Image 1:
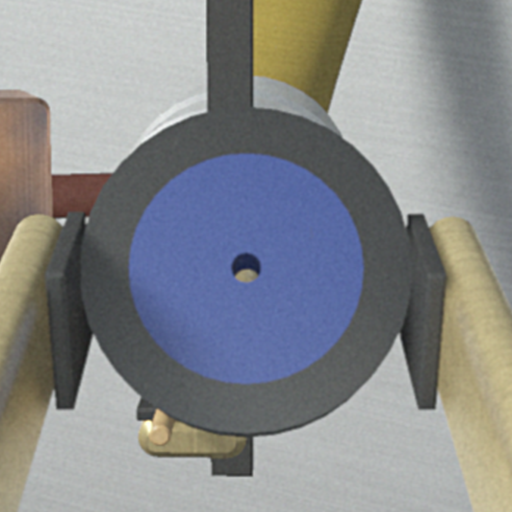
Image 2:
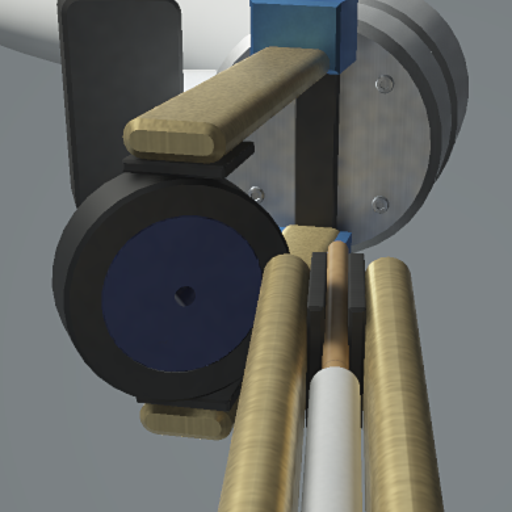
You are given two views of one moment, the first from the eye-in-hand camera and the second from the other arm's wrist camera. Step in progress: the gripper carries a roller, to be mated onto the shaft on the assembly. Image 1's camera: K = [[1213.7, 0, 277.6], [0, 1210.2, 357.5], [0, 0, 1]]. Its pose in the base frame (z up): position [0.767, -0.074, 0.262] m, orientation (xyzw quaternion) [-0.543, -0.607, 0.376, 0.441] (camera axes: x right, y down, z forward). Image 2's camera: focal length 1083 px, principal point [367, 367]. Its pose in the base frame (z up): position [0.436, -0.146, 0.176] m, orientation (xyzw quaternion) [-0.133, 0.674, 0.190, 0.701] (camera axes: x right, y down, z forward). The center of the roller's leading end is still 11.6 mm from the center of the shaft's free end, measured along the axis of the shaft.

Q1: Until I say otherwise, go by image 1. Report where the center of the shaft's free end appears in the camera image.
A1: [159, 436]
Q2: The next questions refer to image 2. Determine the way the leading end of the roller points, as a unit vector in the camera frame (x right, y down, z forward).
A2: [0.42, 0.39, -0.82]
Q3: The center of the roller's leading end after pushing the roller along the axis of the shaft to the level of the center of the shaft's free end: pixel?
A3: [175, 323]
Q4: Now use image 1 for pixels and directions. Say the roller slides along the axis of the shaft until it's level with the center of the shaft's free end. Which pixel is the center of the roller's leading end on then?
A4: [250, 264]
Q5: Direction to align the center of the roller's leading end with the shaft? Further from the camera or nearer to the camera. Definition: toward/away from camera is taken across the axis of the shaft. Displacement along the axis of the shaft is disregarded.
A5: Further
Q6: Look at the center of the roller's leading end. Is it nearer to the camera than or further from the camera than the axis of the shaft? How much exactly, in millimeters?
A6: 29 mm nearer
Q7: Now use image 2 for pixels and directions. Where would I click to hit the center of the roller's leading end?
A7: [185, 296]
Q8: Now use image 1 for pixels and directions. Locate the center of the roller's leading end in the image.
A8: [247, 283]
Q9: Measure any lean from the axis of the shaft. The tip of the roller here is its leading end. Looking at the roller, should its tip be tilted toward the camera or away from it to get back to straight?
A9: toward
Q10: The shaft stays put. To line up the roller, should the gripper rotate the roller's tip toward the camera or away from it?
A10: Rotate the tip 24° toward the camera.
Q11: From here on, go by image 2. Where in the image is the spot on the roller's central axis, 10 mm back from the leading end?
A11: [169, 277]
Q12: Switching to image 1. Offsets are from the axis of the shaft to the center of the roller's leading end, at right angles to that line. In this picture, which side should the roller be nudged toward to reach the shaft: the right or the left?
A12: It should be nudged toward the left.
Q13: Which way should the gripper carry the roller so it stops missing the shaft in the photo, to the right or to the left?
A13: It should carry it to the left.
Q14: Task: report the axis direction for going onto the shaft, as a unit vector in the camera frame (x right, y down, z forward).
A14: [0.02, -0.30, 0.96]
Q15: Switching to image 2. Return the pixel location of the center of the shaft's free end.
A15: [338, 249]
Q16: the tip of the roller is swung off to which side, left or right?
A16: right
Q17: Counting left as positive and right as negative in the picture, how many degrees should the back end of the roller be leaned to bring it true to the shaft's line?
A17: -23°
